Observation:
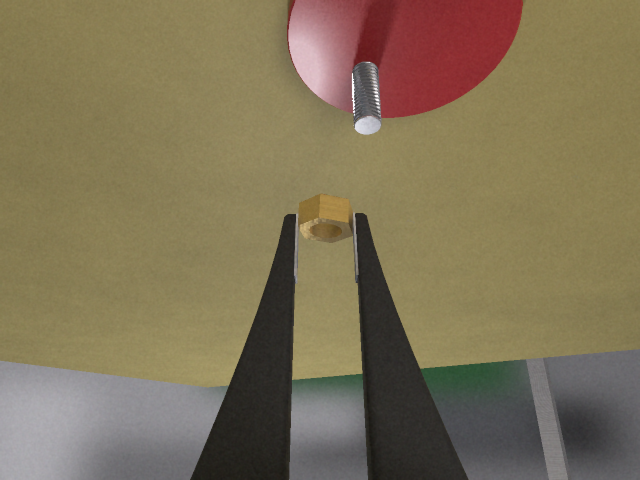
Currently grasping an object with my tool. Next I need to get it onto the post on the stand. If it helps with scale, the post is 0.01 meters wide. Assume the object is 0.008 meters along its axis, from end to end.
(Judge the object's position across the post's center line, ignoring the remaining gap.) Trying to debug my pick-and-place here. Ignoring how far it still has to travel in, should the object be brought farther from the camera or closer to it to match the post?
Closer
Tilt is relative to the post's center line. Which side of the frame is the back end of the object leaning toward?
Left
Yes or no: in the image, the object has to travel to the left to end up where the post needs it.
No
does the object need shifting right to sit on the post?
yes
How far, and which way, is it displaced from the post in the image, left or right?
14.4 mm left
